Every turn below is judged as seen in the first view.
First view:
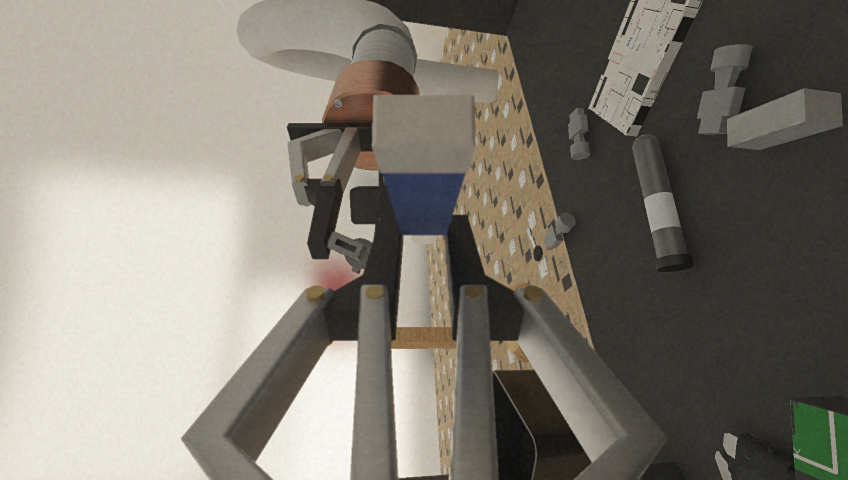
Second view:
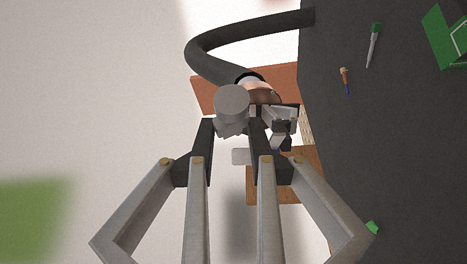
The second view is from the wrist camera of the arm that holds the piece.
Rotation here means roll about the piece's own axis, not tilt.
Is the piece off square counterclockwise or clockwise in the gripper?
clockwise

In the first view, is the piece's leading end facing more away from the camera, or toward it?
toward
